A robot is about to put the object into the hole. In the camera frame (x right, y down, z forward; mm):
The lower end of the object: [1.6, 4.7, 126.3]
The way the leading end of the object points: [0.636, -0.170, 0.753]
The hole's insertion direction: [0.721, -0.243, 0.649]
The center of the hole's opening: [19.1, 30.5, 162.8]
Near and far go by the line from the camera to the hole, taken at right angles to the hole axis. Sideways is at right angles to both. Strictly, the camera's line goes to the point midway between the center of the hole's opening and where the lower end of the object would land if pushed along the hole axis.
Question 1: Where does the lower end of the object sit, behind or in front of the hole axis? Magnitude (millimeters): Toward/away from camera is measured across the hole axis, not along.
27.6 mm in front
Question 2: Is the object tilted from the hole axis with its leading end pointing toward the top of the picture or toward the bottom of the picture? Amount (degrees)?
1° down
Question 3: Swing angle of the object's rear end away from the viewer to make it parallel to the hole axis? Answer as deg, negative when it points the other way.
9
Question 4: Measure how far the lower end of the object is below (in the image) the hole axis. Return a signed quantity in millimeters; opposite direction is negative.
-25.5
